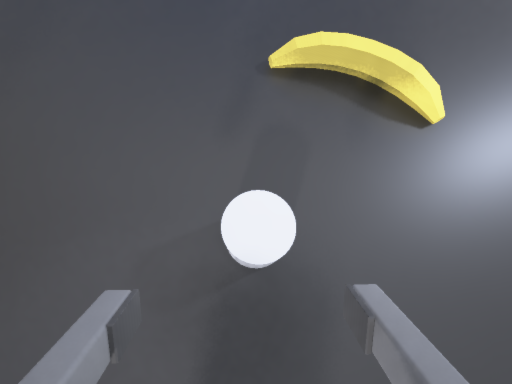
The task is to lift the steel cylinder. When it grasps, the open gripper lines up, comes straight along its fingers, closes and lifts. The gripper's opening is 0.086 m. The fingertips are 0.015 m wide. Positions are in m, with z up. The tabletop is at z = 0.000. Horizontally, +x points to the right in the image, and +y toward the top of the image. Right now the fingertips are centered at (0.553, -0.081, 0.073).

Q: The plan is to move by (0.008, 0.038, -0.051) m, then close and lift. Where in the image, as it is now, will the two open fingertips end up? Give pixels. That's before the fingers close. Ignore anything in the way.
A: (190, 234) and (321, 232)

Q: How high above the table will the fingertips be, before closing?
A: 0.022 m

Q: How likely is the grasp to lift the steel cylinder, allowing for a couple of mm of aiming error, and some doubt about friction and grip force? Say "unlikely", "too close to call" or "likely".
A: likely

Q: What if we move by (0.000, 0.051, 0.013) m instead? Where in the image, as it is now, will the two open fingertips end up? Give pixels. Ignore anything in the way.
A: (146, 179) and (341, 178)

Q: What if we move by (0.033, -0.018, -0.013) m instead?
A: (221, 344) and (408, 338)

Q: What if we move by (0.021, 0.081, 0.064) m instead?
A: (172, 18) and (458, 26)
